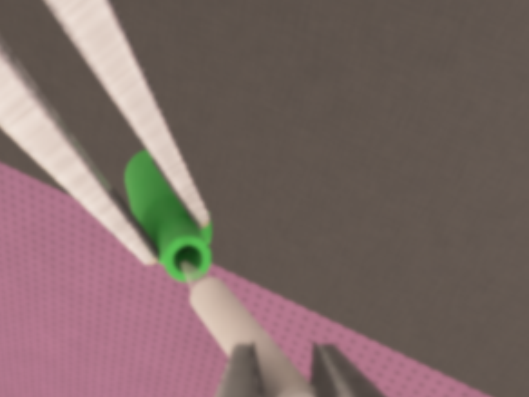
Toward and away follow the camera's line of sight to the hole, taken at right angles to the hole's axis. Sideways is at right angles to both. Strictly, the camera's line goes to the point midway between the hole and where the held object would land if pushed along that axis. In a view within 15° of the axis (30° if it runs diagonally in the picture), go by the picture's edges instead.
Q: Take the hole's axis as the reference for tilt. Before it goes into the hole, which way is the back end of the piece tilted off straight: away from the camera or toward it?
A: The back end is tilted 9° away from the camera.

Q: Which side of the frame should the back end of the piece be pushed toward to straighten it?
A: Left

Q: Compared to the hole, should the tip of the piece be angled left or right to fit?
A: Right.

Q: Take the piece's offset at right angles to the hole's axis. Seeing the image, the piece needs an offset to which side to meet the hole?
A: The right

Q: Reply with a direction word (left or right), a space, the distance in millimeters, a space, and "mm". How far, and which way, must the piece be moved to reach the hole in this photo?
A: right 1.3 mm
